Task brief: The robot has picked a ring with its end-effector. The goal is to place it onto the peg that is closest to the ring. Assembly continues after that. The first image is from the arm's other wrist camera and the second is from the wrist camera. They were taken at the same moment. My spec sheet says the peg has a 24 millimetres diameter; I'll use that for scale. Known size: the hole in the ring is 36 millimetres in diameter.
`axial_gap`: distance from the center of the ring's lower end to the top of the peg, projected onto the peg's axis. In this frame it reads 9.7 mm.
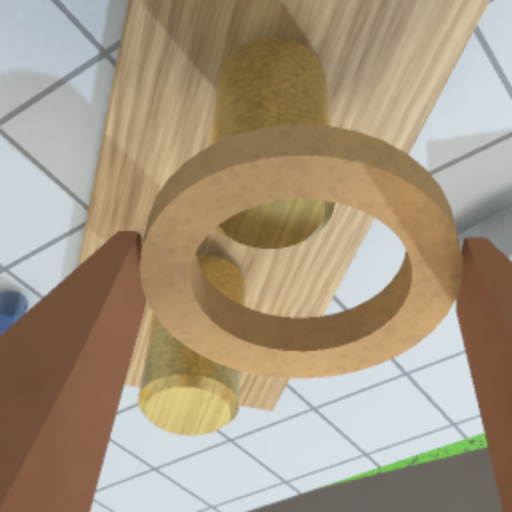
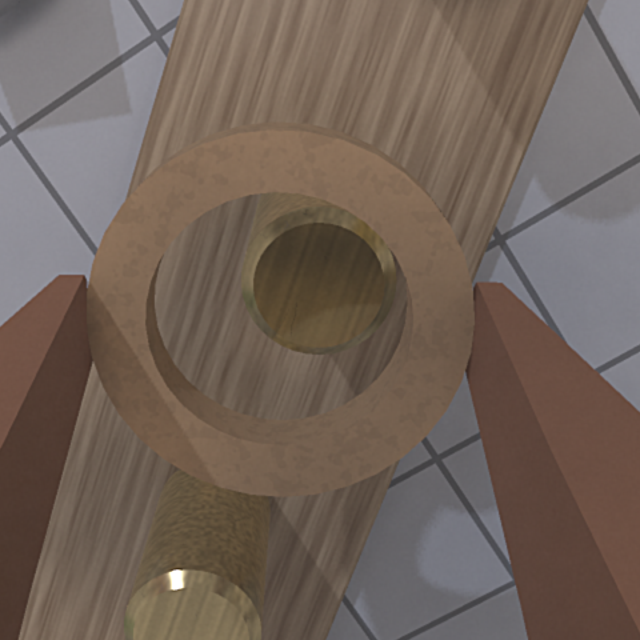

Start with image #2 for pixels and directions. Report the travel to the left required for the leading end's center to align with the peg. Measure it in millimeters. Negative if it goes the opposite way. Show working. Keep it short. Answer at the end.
Leading end at (280, 304), peg at (318, 286)
Gap along the axis ≈ 9.7 mm
Pushed straight on, it lands at (282, 283)
Its miss has a component of 36.6 px to the left
Scale that way ≈ 6.56 px/mm
Offset = 36.6 / 6.56 = 5.6 mm
Answer: -5.6
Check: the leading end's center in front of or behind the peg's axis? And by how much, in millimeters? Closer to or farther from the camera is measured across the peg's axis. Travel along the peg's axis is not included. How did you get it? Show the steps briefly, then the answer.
Image #2: leading end at (280, 304), peg at (318, 286)
Image #1: leading end at (300, 248), peg at (269, 209)
Let g be the gap along the axis, d the offset away from image #2's camera, and s the offset to the right in image #2
s ≈ -5.6 mm
In image #2 it looks 2.4 mm out along the axis: 0.31 g + 0.95 d + 0.06 s = 2.4
In image #1 it looks 6.5 mm out along the axis: 0.67 g - 0.74 d + 0.02 s = 6.5
Solving: g = 9.6 mm, d = -0.3 mm
Answer: 0.3 mm in front
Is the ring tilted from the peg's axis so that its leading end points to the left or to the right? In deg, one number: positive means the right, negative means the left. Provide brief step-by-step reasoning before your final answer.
Leading end at (280, 304)
10 mm back along its center line: (278, 329)
If it were straight, that would be at (277, 329)
The difference has a component of 0.2 px to the right
At about 7.58 px/mm, that's 0.2 / 7.58 = 0.0 mm
Its back end leans asin(0.0 / 10) = 0° that way
Answer: 0
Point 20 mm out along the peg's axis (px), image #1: (266, 293)
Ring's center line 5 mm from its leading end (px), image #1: (301, 270)
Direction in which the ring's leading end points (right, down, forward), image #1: [0.00, -0.66, 0.75]
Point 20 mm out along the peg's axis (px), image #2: (320, 333)
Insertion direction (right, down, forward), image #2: [0.04, -0.26, 0.96]
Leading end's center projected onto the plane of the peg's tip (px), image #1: (300, 210)
